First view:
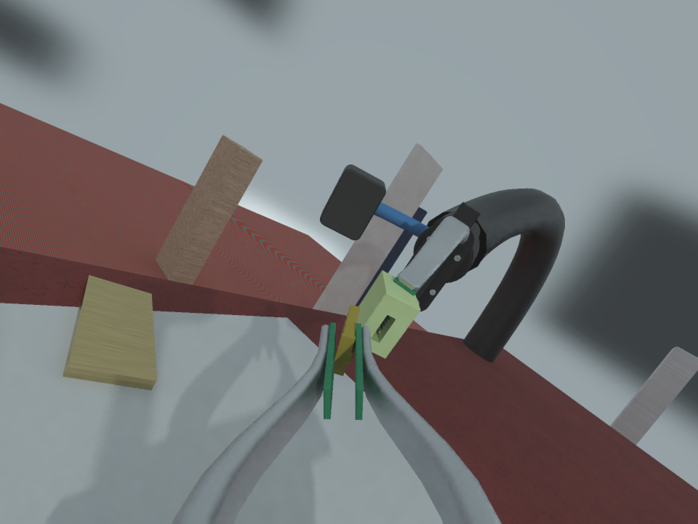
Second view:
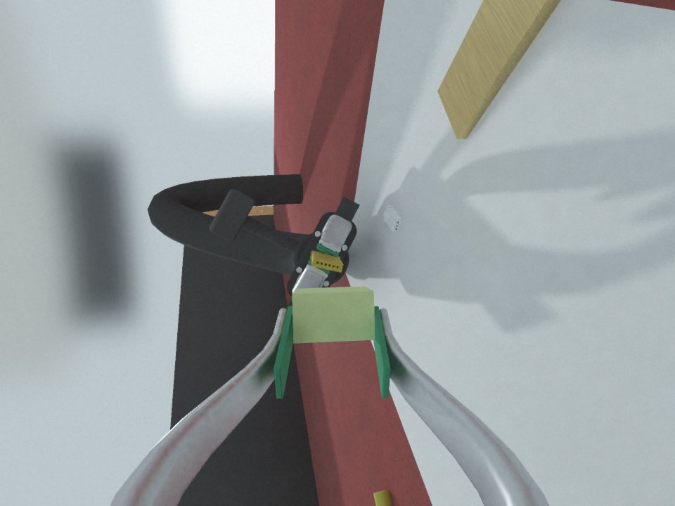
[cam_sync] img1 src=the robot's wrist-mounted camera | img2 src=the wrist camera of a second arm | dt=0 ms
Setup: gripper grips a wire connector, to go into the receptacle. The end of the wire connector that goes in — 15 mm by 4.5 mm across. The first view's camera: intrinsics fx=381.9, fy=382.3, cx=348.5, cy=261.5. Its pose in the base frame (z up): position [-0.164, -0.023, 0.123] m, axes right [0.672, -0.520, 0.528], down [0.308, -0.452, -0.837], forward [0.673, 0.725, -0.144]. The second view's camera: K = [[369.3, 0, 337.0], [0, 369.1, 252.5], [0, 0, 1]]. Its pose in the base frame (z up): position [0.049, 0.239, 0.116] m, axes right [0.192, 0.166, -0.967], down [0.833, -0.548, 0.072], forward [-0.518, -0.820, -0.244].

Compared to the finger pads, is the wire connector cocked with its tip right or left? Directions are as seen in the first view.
right
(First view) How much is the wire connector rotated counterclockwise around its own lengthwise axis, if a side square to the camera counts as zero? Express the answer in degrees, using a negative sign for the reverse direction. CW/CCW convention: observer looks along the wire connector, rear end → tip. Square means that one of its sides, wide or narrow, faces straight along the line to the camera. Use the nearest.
-4
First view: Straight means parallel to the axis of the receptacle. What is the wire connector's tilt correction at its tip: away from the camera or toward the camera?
The tip needs 4° toward the camera.
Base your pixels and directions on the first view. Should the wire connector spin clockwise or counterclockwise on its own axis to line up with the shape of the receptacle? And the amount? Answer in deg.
14 degrees clockwise
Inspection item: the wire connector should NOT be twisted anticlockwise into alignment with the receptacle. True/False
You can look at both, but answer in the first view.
True
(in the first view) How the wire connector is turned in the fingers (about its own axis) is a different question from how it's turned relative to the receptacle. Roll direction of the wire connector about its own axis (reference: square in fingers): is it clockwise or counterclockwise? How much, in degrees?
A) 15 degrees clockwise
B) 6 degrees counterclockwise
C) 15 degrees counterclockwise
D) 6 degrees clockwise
A
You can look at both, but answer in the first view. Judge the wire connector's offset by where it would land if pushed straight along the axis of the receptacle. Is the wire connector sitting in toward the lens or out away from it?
in
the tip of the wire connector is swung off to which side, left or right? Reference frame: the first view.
right
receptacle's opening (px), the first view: (383, 329)
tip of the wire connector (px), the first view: (350, 320)
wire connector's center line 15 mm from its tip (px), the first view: (347, 336)
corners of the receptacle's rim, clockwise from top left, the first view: (387, 314), (396, 319), (379, 343), (370, 338)
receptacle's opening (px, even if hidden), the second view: (334, 306)
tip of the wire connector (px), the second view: (327, 265)
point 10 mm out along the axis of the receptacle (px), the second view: (333, 304)
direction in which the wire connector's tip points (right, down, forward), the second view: [0.08, 0.11, -0.99]
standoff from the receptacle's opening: 10.9 mm
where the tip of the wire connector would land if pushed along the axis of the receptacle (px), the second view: (328, 265)
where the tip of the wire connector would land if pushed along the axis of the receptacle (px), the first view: (350, 308)
